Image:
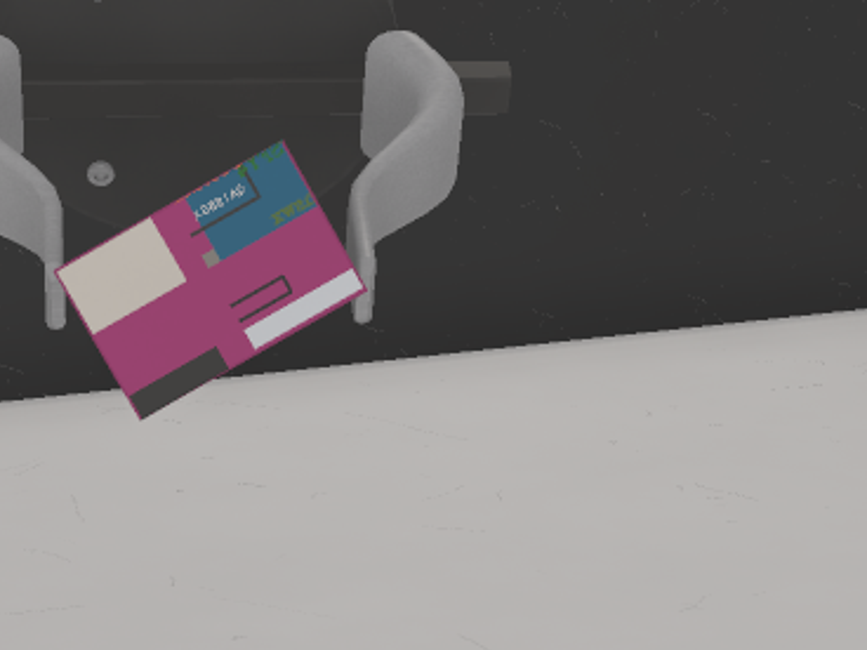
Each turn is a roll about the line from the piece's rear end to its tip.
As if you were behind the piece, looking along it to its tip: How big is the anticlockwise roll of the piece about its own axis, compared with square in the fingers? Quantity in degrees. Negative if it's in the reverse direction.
-28.6
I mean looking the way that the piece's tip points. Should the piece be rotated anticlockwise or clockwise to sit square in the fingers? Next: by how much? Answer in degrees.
28.6° anticlockwise
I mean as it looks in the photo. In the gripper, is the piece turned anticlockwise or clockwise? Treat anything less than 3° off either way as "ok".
anticlockwise
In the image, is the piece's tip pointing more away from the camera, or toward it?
toward
